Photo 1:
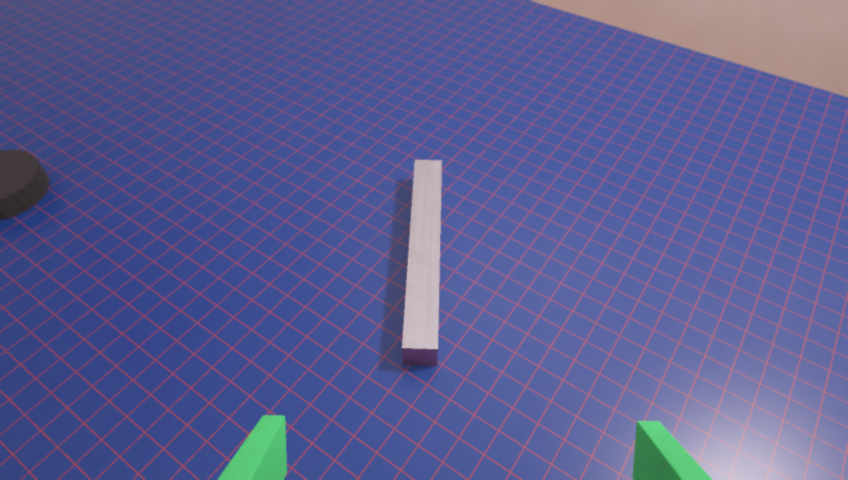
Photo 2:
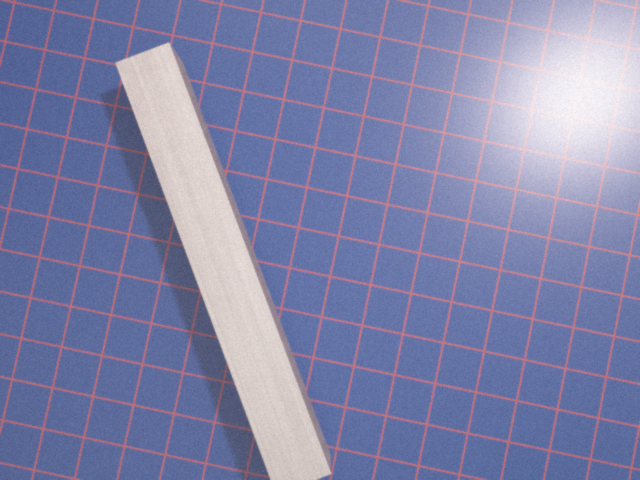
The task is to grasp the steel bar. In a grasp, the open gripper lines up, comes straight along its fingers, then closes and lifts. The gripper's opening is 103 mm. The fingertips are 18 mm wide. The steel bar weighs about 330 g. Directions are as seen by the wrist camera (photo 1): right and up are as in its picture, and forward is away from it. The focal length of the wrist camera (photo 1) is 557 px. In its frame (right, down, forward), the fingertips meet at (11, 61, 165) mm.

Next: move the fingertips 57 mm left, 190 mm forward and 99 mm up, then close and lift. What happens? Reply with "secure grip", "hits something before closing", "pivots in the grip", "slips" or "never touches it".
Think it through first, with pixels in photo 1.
Open fingertips: (270, 180) and (432, 182)
Their height above the table: 15 mm
Way in: a finger hits the steel bar at (440, 198).
Answer: hits something before closing

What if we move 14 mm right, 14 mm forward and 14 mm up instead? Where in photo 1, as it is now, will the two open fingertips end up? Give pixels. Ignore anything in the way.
(340, 384) and (661, 388)

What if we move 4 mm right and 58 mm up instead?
(298, 249) and (646, 253)

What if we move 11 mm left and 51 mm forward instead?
(291, 396) and (557, 400)

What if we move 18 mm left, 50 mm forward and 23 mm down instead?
(271, 457) and (538, 461)

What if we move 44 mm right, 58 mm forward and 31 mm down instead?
(430, 468) and (689, 472)

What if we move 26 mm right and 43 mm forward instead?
(382, 402) and (658, 406)

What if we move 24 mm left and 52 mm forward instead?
(257, 396) and (522, 399)
